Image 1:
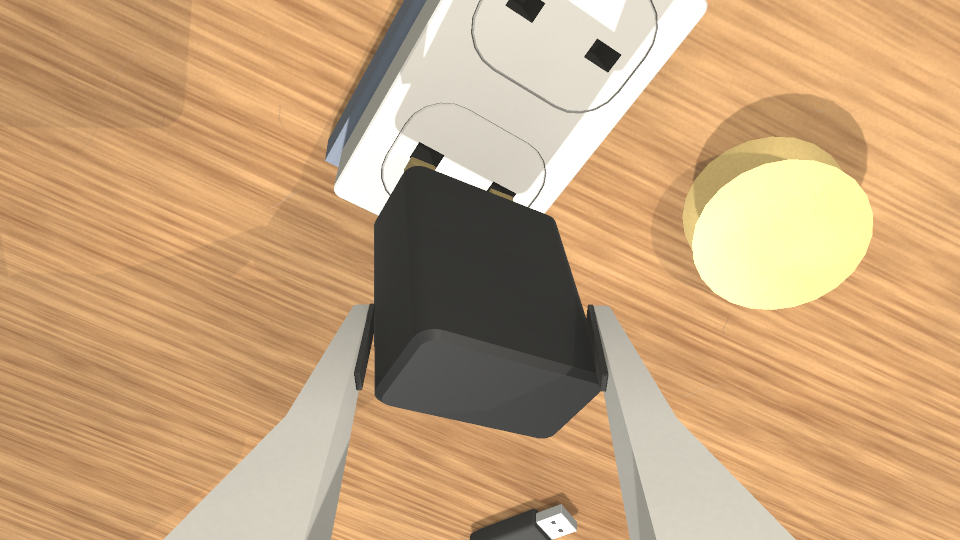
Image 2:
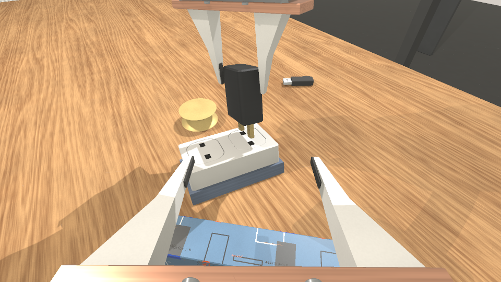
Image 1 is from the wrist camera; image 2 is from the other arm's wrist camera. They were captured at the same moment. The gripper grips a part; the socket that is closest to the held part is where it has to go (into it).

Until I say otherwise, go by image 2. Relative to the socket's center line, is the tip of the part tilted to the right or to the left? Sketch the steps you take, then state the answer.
Tip at (246, 133)
50 mm back along its center line: (241, 81)
If it were straight, that would be at (240, 83)
The difference has a component of 1.8 px to the right
At about 1.14 px/mm, that's 1.8 / 1.14 = 1.6 mm
Its tail end leans asin(1.6 / 50) = 2° that way, so its tip points to the left
Answer: Left
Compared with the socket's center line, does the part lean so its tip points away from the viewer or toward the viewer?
Toward
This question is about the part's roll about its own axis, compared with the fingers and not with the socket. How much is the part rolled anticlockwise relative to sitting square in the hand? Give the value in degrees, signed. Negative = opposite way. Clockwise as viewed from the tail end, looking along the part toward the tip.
-30
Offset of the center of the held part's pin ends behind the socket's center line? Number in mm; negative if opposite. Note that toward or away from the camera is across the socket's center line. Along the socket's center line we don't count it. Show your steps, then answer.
Image 2: tip at (246, 133), socket at (246, 137)
Image 1: tip at (459, 182), socket at (464, 176)
Let g be the gap along the axis, d the offset away from image 2's camera, and s the offset to the right in image 2
s ≈ -0.1 mm
In image 2 it looks 4.4 mm out along the axis: 0.85 g + 0.52 d = 4.4
In image 1 it looks -1.3 mm across the axis (right is positive): 0.57 d - 0.82 s = -1.3
Solving: g = 6.7 mm, d = -2.4 mm
Answer: -2.4
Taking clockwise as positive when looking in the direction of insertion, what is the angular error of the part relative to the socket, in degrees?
-3°
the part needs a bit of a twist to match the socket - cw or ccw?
cw
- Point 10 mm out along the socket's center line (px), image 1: (466, 196)
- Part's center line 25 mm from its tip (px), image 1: (470, 250)
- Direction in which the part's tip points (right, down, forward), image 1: [-0.12, -0.68, 0.72]
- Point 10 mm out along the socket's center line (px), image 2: (245, 129)
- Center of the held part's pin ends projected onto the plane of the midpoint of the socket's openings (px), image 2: (246, 139)
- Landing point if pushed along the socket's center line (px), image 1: (458, 169)
